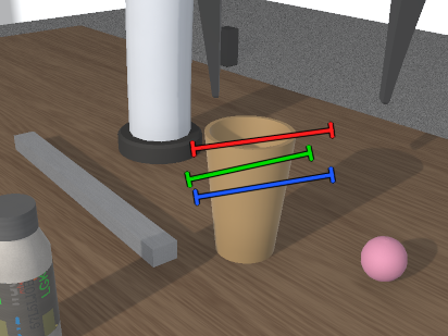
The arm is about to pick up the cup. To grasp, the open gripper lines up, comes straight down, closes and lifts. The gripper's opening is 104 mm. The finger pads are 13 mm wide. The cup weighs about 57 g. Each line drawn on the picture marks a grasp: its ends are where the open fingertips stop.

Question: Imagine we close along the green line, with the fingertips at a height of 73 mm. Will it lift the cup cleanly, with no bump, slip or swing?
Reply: Yes
